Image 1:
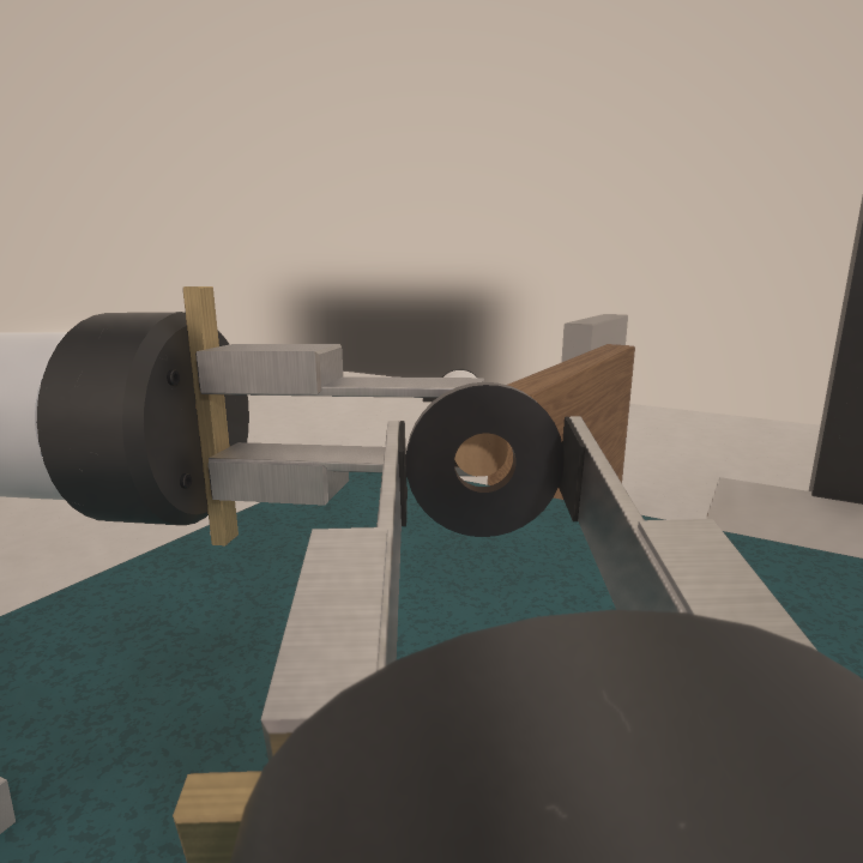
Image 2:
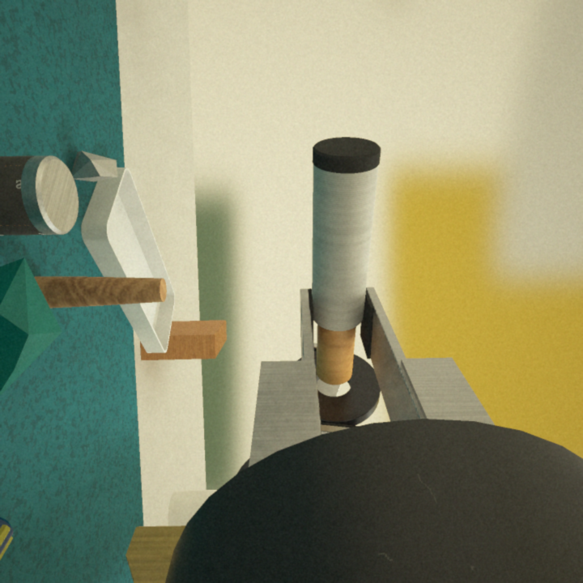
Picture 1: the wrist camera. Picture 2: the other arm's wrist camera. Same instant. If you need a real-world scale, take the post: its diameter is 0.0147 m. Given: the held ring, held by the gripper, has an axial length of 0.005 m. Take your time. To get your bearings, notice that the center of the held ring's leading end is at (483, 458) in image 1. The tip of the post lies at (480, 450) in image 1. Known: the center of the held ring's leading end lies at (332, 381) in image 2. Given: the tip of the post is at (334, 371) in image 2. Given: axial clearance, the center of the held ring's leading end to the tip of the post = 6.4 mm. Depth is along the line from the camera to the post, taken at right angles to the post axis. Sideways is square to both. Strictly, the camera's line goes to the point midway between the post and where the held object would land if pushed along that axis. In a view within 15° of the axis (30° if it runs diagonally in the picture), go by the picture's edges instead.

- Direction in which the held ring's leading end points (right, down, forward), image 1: [-0.02, -0.24, 0.97]
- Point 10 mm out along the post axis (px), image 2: (333, 387)
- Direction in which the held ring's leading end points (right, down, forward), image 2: [-0.02, -0.81, -0.59]
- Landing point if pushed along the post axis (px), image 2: (333, 371)
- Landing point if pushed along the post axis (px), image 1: (480, 451)
